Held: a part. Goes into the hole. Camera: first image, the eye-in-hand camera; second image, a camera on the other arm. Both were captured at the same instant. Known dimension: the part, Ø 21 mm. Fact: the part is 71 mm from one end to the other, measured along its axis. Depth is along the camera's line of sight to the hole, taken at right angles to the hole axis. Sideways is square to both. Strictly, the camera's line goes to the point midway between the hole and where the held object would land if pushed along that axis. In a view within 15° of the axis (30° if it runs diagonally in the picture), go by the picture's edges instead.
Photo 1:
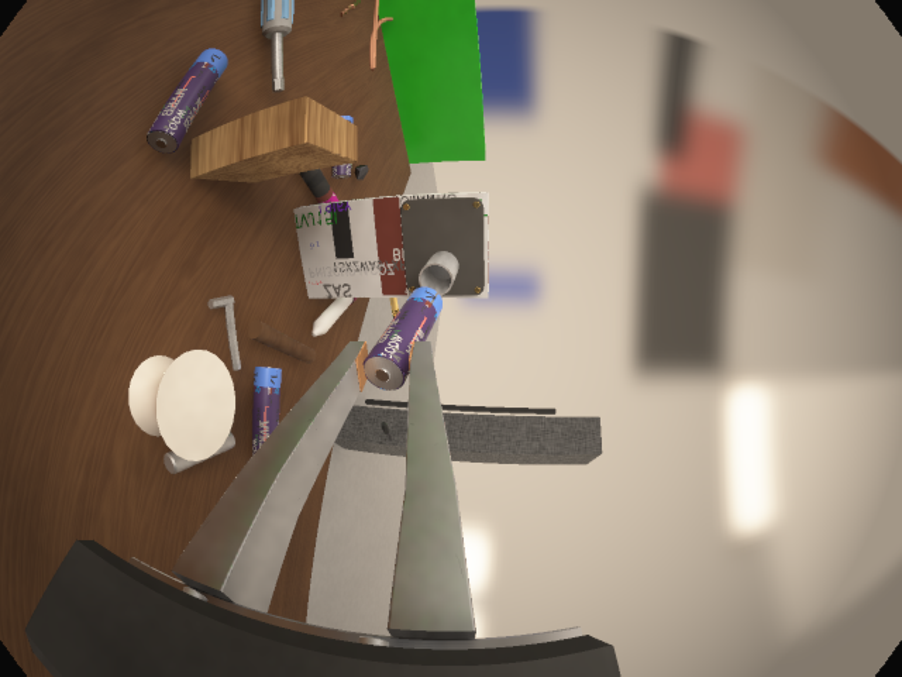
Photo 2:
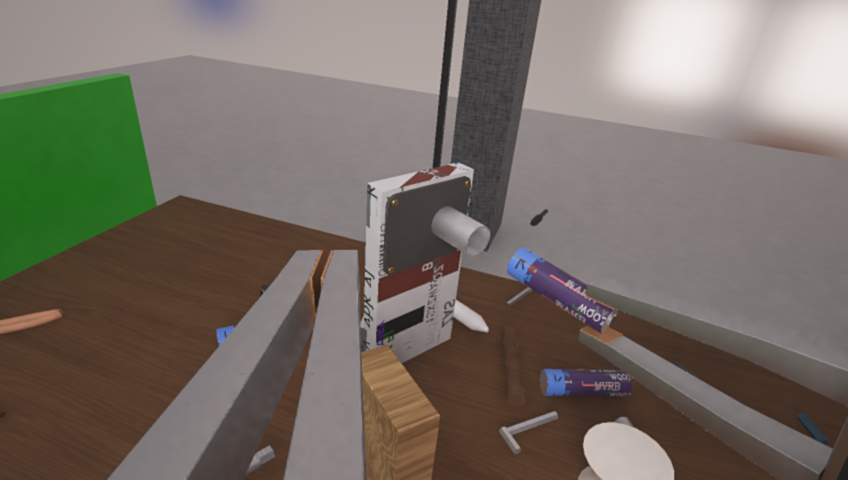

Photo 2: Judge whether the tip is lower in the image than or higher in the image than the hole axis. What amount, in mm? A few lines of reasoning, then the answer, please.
Tip at x=516, y=260, hole at x=477, y=241
Gap along the axis ≈ 32.7 mm
Pushed straight in, it lands at x=481, y=240
Its miss has a component of 2.9 px toward the top of the picture
Scale that way ≈ 1.41 px/mm
Offset = 2.9 / 1.41 = 2.1 mm
So: 2.1 mm higher
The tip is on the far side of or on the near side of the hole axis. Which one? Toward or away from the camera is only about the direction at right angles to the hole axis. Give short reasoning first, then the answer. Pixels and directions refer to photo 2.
Photo 2: tip at x=516, y=260, hole at x=477, y=241
Photo 1: tip at x=426, y=302, hole at x=435, y=279
Let g be the gap along the axis, d the offset away from photo 2's camera, and s the offset downward in photo 2
s ≈ -2.0 mm
In photo 2 it looks 28.6 mm out along the axis: 0.82 g + 0.57 d = 28.6
In photo 1 it looks 14.7 mm out along the axis: 0.35 g + 0.93 d - 0.07 s = 14.7
Solving: g = 32.5 mm, d = 3.4 mm
So: Far side
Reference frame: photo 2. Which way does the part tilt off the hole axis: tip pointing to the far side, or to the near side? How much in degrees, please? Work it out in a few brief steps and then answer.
If it were straight, the part would be seen about 60° from end-on
It's seen about 68° from end-on
Its rear end leans 68 - 60 = 8° to the far side, so its tip points to the near side
So: 8° to the near side
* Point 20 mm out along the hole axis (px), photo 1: x=430, y=289
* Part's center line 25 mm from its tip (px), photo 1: x=413, y=322
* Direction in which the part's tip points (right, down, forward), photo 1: [0.22, -0.55, 0.81]
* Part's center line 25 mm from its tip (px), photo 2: x=547, y=280
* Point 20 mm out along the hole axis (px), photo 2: x=498, y=253
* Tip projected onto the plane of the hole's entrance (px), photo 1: x=435, y=285
